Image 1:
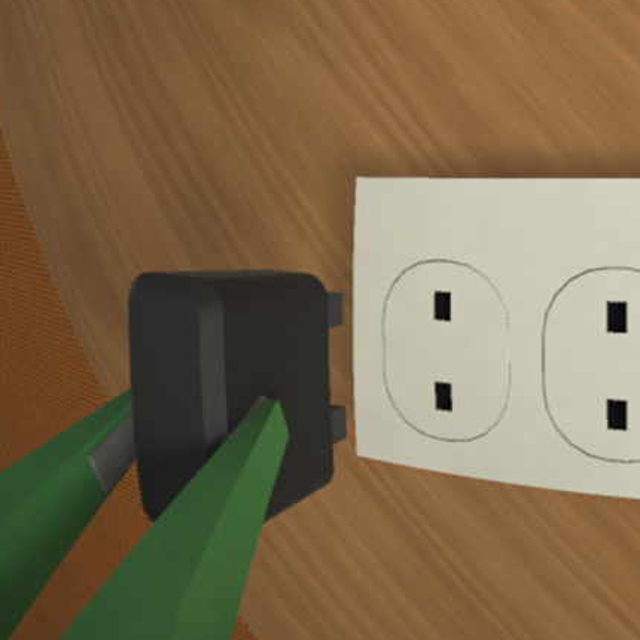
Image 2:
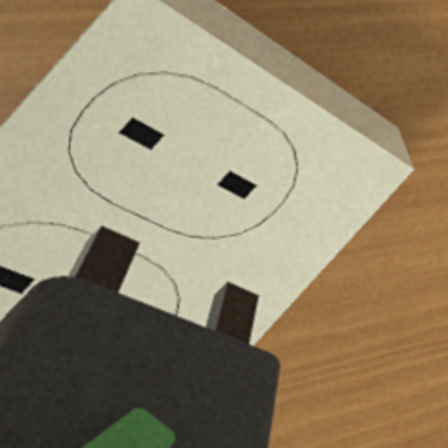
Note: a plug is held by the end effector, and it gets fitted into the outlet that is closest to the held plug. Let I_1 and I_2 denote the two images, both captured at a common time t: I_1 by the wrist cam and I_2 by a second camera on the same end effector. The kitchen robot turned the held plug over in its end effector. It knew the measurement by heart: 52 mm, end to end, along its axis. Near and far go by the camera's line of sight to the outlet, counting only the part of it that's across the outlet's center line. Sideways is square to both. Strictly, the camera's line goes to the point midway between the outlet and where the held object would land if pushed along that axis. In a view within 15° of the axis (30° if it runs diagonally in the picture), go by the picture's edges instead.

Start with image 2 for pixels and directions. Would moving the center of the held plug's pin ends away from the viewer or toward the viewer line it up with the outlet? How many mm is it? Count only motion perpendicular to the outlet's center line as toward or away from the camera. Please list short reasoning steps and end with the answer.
Image 2: tip at x=179, y=267, outlet at x=191, y=160
Image 1: tip at x=336, y=364, outlet at x=442, y=351
Let g be the gap along the axis, d the offset away from image 2's camera, and s the offset to the right in image 2
s ≈ 1.7 mm
In image 2 it looks 19.2 mm out along the axis: 0.43 g + 0.9 d - 0.01 s = 19.2
In image 1 it looks 21.1 mm out along the axis: 0.52 g - 0.85 d + 0.13 s = 21.1
Solving: g = 42.1 mm, d = 1.2 mm
=> Toward, 1.2 mm
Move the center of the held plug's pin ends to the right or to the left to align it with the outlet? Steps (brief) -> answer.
Tip at x=179, y=267, outlet at x=191, y=160
Gap along the axis ≈ 42.1 mm
Pushed straight in, it lands at x=199, y=166
Its miss has a component of 8.8 px to the right
Scale that way ≈ 5.16 px/mm
Offset = 8.8 / 5.16 = 1.7 mm
=> Left
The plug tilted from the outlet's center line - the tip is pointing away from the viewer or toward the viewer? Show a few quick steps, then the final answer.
If it were straight, the plug would be seen about 33° from end-on
It's seen about 43° from end-on
Its rear end leans 43 - 33 = 10° away from the viewer, so its tip points toward the viewer
=> Toward
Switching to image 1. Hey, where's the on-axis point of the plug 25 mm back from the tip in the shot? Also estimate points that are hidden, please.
x=269, y=385
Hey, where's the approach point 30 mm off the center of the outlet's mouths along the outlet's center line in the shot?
x=370, y=367
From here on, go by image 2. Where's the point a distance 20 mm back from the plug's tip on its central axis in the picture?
x=149, y=354
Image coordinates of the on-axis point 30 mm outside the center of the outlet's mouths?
x=176, y=226
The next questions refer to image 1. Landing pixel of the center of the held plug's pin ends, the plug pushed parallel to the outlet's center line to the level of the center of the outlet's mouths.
x=443, y=343
